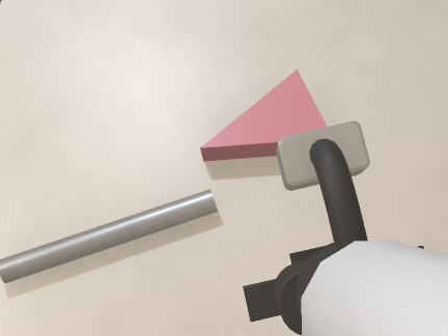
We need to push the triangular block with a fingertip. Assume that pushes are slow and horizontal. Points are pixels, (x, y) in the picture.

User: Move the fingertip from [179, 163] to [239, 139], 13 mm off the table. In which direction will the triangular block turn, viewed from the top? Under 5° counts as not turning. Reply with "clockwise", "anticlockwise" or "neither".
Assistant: neither
